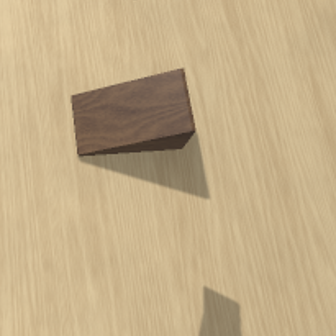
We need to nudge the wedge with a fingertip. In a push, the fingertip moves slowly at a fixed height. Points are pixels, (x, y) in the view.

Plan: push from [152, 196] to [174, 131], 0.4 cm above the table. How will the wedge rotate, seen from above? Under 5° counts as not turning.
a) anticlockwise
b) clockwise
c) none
a
